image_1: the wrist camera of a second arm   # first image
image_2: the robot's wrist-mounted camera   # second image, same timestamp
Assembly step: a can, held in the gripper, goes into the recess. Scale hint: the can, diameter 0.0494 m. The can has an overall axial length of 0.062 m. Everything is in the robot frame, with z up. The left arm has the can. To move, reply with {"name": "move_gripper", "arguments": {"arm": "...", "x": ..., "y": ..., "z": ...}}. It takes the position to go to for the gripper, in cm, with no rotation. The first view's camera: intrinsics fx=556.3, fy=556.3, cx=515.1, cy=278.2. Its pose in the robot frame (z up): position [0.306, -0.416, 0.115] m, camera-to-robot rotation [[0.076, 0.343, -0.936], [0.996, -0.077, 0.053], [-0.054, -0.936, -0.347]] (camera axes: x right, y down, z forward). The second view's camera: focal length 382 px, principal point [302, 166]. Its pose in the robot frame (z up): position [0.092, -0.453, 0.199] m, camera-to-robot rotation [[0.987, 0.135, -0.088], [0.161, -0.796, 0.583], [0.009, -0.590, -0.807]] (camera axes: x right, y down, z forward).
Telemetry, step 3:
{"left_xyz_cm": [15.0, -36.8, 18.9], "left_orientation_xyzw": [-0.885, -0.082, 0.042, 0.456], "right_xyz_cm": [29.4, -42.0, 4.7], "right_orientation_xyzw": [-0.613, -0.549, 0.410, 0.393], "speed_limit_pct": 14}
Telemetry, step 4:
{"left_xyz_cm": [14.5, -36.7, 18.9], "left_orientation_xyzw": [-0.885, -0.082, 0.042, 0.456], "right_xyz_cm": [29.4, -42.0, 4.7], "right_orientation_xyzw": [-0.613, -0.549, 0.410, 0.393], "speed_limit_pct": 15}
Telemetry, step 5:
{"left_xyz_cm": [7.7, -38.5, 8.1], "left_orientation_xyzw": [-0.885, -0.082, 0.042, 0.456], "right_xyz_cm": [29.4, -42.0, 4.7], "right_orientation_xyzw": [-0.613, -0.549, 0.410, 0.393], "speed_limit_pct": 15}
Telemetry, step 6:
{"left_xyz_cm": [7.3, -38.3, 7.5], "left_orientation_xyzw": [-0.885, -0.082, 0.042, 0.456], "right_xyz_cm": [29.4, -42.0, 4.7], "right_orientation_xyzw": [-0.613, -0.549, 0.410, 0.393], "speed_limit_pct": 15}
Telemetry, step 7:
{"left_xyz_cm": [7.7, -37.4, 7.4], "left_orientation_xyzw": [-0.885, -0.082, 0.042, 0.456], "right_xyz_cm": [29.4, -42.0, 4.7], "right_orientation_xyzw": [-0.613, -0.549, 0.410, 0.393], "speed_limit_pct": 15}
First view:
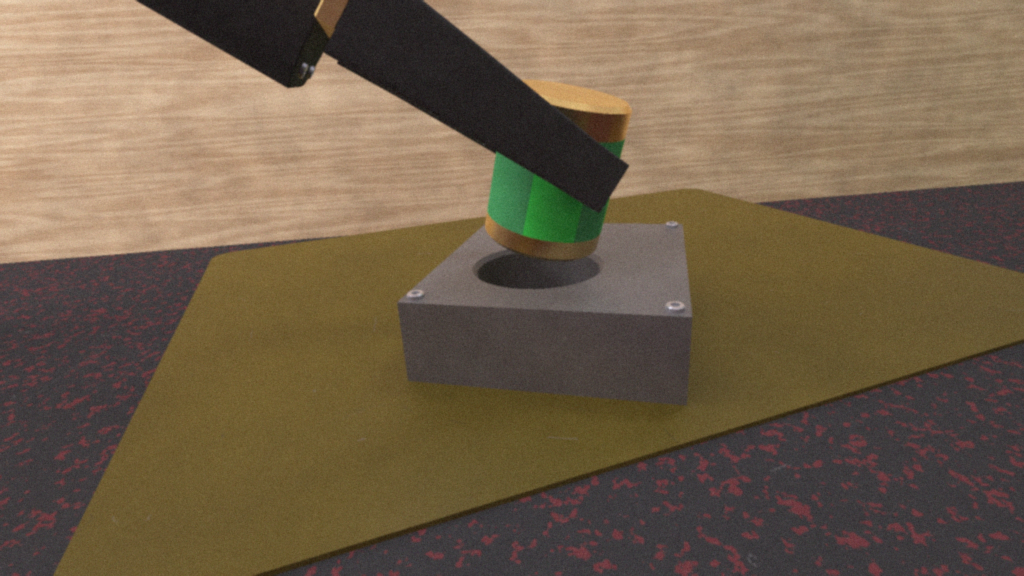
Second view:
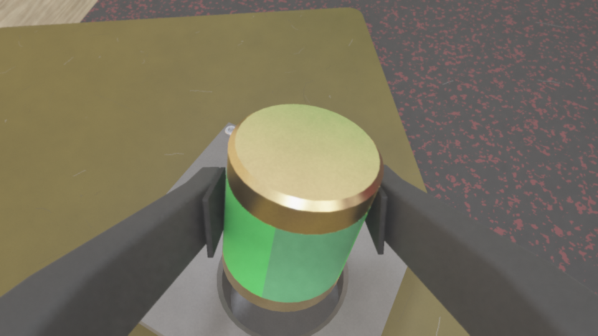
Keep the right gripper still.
{"name": "move_gripper", "arguments": {"arm": "right", "x": 29.4, "y": -42.0, "z": 4.7}}
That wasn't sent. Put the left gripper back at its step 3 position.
{"name": "move_gripper", "arguments": {"arm": "left", "x": 15.0, "y": -36.8, "z": 18.9}}
